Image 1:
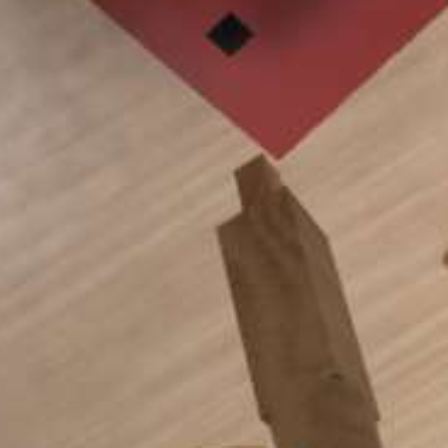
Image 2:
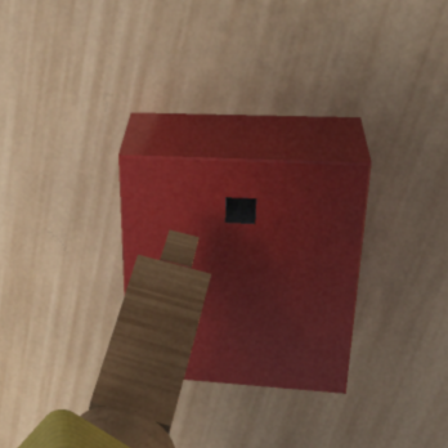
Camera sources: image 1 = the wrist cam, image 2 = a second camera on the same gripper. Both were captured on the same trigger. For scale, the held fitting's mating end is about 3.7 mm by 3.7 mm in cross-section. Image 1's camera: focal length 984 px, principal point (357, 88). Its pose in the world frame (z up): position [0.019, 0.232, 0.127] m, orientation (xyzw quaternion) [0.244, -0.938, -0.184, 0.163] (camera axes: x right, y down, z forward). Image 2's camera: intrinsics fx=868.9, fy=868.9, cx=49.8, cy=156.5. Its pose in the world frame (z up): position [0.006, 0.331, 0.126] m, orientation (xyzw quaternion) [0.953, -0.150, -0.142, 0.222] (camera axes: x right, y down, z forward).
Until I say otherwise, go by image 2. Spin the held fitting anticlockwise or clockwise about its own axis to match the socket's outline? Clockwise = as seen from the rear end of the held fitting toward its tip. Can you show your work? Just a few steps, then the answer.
Across its tip, its midline runs from (167, 241) to (196, 249)
Matched to the socket, that would run from (166, 243) to (196, 246)
So it's rolled about 11° clockwise
So: anticlockwise

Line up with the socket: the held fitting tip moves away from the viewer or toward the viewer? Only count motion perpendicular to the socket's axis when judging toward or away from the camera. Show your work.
Image 2: tip at (181, 245), socket at (240, 210)
Image 1: tip at (256, 172), socket at (230, 34)
Let g be the gap along the axis, d the offset away from image 2's camera, and s the offset to the right in image 2
s ≈ -7.4 mm
In image 2 it looks 4.7 mm out along the axis: 0.52 g + 0.85 d + 0.05 s = 4.7
In image 1 it looks 15.3 mm out along the axis: 0.39 g - 0.42 d - 0.82 s = 15.3
Solving: g = 18.1 mm, d = -5.1 mm
So: away

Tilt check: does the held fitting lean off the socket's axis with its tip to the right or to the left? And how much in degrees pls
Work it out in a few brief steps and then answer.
Tip at (181, 245)
30 mm back along its center line: (134, 405)
If it were straight, that would be at (158, 417)
The difference has a component of 24.4 px to the left
At about 10.47 px/mm, that's 24.4 / 10.47 = 2.3 mm
Its rear end leans asin(2.3 / 30) = 4° that way, so its tip points to the right
So: 4° right

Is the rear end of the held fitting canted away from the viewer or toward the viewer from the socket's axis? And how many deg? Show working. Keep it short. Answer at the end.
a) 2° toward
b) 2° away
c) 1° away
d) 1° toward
If it were straight, the held fitting would be seen about 34° from end-on
It's seen about 32° from end-on
Its rear end leans 34 - 32 = 2° toward the viewer, so its tip points away from the viewer
So: a
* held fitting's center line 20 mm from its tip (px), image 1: (288, 293)
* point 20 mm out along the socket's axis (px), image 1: (249, 106)
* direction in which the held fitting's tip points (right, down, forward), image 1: [-0.24, -0.50, 0.84]
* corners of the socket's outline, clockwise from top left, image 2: (225, 197), (256, 198), (255, 223), (225, 222)
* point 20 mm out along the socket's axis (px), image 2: (238, 293)
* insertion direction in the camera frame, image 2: [0.20, -0.47, 0.86]
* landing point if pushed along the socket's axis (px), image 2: (191, 175)
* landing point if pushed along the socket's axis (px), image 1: (238, 100)
